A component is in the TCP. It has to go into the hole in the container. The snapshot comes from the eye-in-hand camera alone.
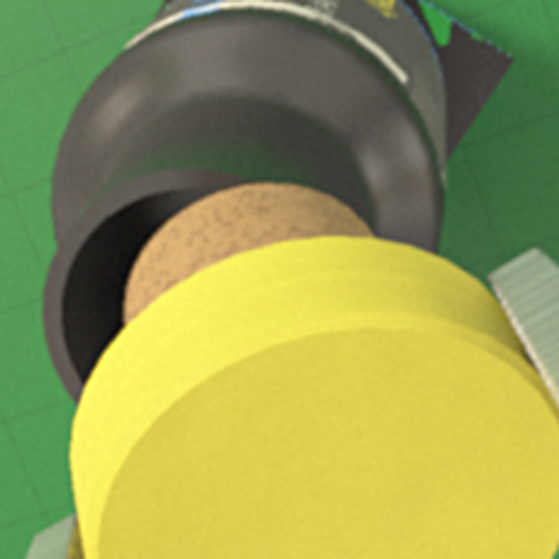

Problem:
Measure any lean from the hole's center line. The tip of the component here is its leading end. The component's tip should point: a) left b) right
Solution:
b
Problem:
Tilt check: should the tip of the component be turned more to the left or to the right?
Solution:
right
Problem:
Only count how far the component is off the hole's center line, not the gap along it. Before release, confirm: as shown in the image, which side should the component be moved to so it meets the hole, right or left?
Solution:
Left
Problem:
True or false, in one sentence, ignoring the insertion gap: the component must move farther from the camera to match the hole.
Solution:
True, it must move farther from the camera.
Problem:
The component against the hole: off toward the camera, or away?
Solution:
toward the camera
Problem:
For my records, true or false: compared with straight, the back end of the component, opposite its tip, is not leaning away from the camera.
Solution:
False
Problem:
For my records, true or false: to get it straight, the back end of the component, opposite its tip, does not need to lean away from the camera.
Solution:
True
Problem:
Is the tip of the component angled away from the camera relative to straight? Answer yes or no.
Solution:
no
